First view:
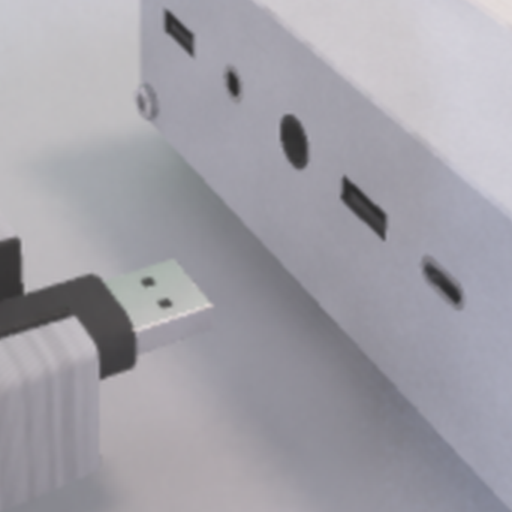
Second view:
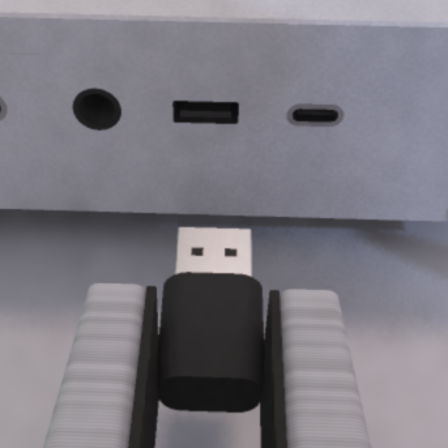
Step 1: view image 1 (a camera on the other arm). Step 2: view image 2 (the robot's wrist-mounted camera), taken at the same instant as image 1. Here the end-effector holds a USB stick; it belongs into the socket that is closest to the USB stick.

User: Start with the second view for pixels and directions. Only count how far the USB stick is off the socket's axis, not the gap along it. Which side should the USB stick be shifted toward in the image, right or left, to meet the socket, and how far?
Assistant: Left, 2 mm
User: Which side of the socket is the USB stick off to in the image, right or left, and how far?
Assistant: Right, 2 mm
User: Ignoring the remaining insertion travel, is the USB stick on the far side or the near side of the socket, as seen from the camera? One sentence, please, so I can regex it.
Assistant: It is on the far side.
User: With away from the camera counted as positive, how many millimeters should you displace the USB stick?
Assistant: -4 mm
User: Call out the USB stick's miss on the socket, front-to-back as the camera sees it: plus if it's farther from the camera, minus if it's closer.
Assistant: +4 mm
